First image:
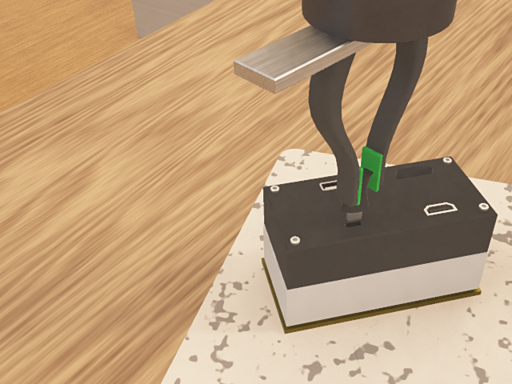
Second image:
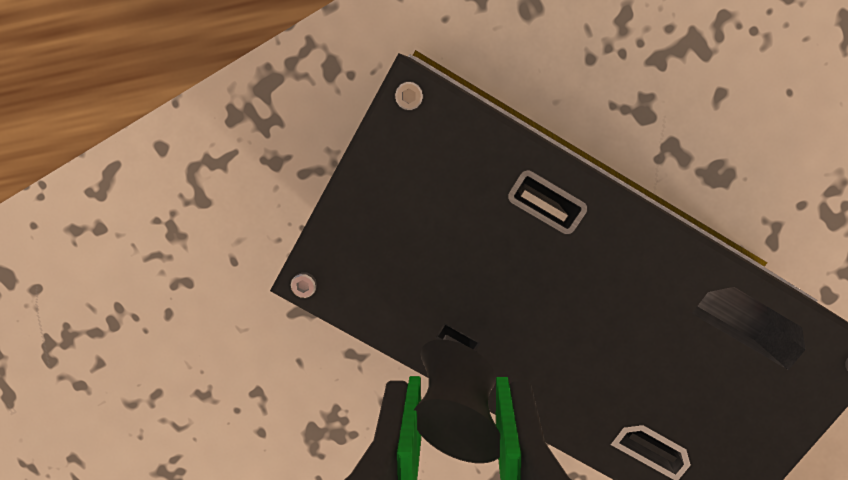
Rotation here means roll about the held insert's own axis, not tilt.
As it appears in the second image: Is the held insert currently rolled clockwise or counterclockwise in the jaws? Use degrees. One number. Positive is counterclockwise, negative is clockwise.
-31.1
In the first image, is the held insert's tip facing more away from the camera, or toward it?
away
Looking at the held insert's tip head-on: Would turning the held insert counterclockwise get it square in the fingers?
no
